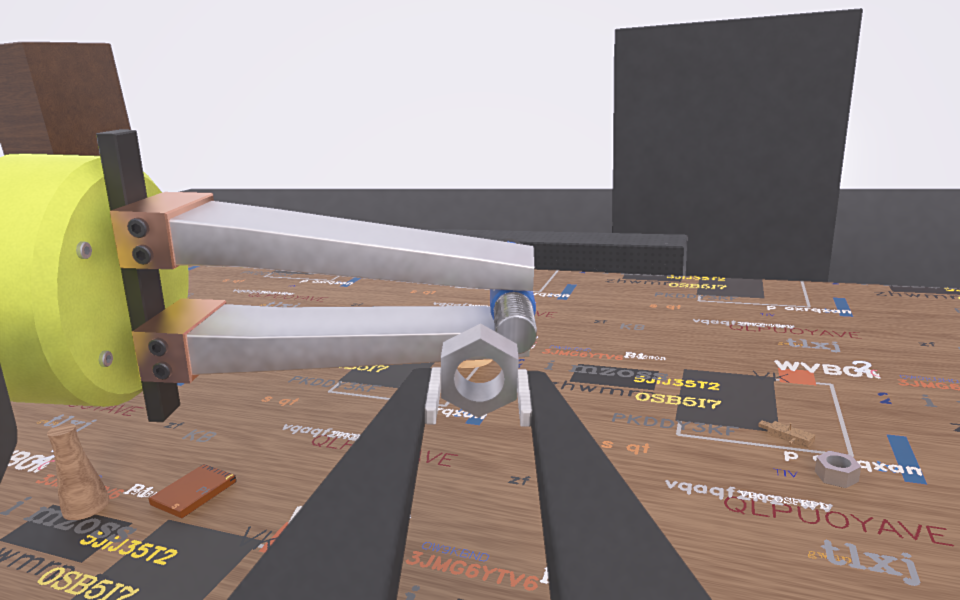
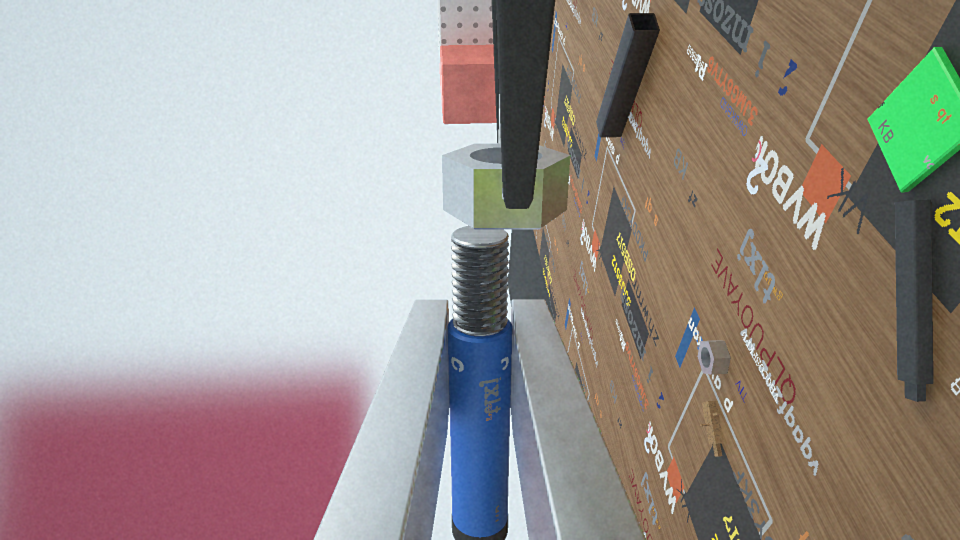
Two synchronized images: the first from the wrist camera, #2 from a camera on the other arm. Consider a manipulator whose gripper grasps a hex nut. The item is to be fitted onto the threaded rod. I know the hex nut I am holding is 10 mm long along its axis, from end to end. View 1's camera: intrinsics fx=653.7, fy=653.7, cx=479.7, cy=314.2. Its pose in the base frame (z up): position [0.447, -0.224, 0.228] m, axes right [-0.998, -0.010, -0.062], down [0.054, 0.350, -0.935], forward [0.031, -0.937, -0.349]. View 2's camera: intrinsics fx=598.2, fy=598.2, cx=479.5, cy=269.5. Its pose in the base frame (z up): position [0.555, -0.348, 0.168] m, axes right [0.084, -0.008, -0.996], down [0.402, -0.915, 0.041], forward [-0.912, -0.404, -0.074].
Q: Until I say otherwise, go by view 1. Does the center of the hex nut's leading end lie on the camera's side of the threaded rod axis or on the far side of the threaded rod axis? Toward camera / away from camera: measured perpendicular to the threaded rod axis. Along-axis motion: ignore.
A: far side
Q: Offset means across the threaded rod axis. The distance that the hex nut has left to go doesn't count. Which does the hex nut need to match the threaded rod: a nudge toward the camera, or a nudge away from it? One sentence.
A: It needs a nudge toward the camera.
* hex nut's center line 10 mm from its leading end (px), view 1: (479, 378)
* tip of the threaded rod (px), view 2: (480, 233)
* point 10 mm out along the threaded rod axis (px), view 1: (517, 350)
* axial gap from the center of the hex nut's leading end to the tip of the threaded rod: 7.9 mm
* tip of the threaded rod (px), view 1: (516, 335)
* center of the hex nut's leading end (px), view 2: (505, 211)
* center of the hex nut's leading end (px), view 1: (479, 361)
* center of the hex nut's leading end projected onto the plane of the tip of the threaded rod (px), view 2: (504, 252)
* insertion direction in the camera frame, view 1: [0.01, -0.36, 0.93]
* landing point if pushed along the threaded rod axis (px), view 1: (479, 349)
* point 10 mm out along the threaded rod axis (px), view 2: (480, 185)
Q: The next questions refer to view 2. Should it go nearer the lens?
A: No
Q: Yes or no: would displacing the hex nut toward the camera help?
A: No
